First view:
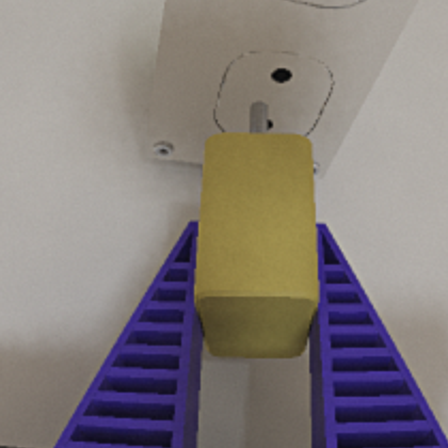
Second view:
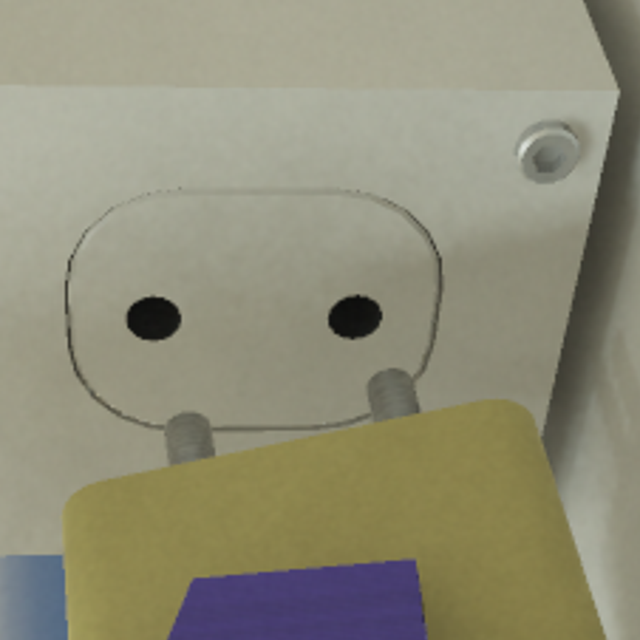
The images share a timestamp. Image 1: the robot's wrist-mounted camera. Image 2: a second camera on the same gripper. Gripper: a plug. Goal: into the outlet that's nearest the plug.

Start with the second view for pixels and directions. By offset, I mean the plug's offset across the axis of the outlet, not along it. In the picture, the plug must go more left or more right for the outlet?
More left
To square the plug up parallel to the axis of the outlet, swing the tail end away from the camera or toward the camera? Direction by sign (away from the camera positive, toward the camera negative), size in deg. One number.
-1
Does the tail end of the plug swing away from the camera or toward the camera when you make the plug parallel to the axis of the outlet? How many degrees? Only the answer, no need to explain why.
Toward, 1 degree
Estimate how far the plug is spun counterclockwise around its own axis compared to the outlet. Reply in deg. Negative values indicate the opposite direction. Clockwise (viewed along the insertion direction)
13
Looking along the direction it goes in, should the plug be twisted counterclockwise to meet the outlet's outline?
No.
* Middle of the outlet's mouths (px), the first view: [272, 101]
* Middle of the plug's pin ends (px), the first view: [258, 130]
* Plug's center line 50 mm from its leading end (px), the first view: [256, 317]
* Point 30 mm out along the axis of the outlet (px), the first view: [275, 195]
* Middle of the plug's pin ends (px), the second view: [288, 404]
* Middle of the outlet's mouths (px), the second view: [255, 318]
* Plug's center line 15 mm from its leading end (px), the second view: [310, 520]
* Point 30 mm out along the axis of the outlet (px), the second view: [282, 546]
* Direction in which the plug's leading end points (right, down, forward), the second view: [-0.14, -0.77, 0.62]
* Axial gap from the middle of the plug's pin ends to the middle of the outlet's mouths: 8.7 mm
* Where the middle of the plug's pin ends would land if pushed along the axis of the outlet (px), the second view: [280, 344]
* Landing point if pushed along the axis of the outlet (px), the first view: [258, 105]
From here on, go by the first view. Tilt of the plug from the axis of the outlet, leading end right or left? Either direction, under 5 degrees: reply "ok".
ok
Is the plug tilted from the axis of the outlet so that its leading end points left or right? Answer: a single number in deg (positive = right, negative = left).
1
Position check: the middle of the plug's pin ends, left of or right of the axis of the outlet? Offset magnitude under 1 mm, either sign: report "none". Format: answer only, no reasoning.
Left
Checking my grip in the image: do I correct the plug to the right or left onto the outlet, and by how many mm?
Right, 3.7 mm
